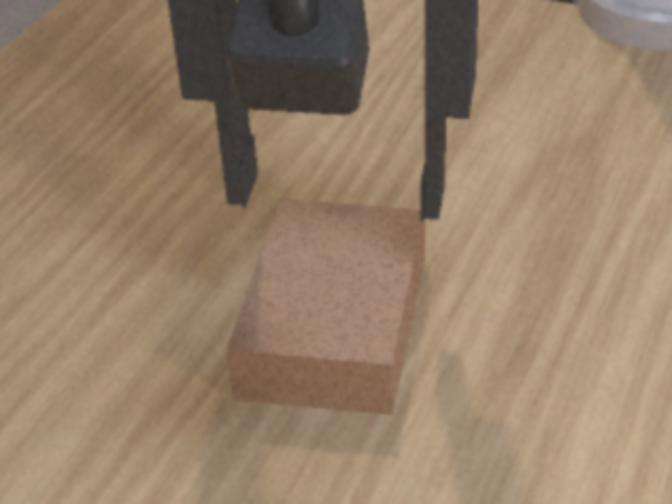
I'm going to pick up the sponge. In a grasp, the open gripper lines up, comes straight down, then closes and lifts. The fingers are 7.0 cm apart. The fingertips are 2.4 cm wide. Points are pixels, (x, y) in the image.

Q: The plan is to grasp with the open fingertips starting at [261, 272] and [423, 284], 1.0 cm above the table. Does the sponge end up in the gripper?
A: Yes
